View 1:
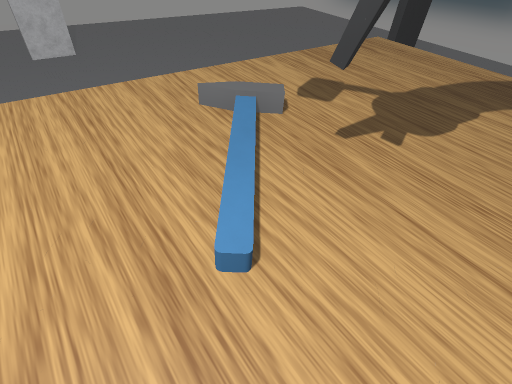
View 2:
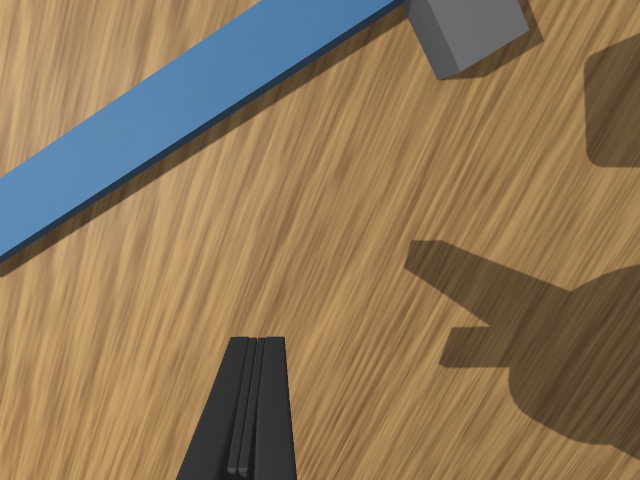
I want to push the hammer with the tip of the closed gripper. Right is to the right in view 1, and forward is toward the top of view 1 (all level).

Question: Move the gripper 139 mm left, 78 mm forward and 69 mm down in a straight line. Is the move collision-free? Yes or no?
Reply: Yes
